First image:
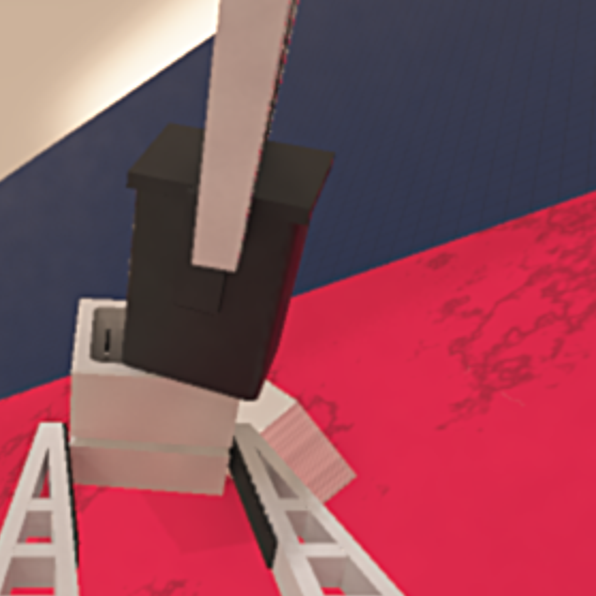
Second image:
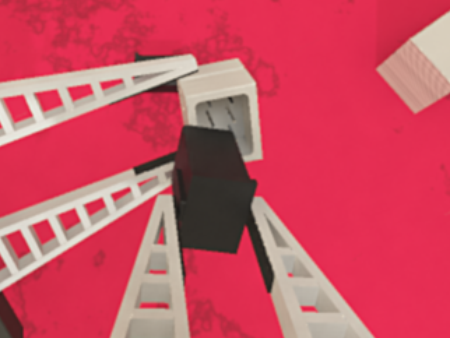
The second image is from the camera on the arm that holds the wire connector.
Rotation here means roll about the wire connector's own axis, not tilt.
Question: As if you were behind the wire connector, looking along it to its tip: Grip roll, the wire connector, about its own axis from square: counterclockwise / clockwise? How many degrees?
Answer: clockwise, 7°
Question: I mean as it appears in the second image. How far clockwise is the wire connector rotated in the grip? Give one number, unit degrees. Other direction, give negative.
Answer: 7
